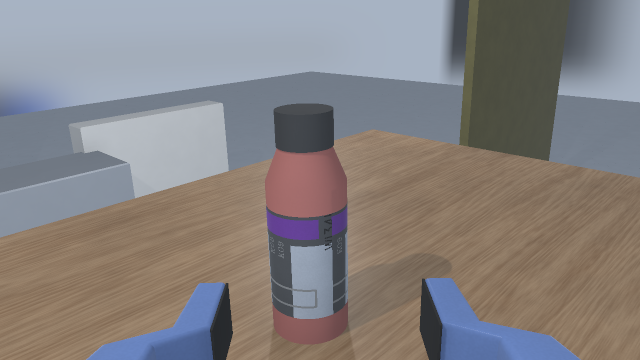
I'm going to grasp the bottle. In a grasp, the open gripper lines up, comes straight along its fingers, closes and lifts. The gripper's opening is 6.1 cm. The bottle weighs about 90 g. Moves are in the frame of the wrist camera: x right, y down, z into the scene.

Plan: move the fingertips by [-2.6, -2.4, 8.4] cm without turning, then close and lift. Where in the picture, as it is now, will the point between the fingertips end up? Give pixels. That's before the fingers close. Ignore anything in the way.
[270, 213]

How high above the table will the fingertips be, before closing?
6.6 cm

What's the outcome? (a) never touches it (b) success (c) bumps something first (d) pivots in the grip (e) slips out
c
